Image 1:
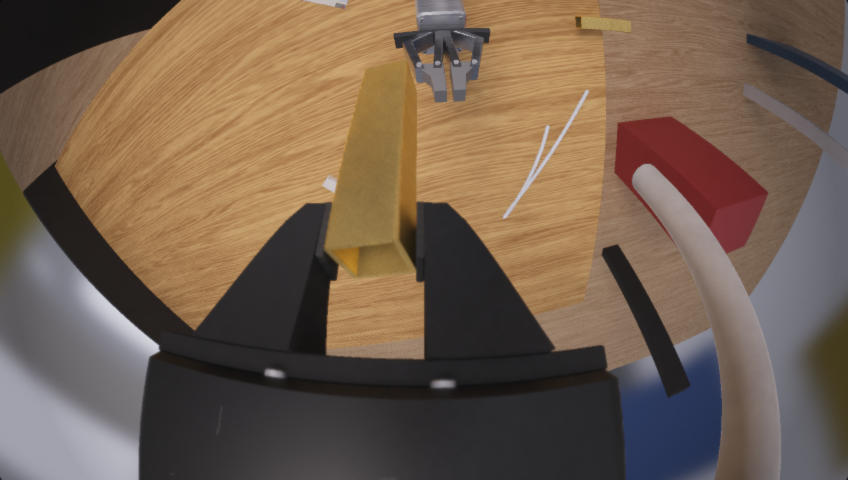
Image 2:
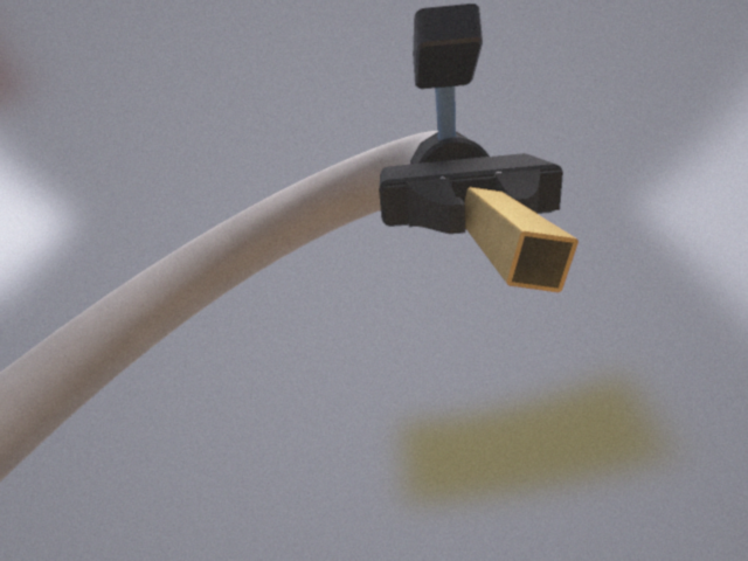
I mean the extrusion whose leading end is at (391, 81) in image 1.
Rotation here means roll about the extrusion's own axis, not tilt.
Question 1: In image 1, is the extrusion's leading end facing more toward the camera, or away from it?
away

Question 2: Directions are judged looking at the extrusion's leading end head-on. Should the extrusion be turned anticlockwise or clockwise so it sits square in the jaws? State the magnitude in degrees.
13.5° anticlockwise
